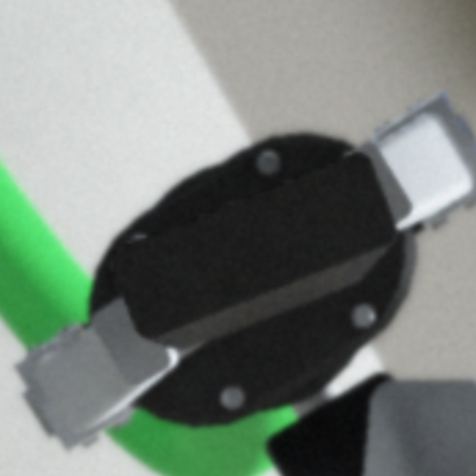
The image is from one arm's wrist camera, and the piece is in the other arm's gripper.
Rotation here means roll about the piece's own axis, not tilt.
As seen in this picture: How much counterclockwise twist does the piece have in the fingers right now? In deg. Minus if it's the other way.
-11
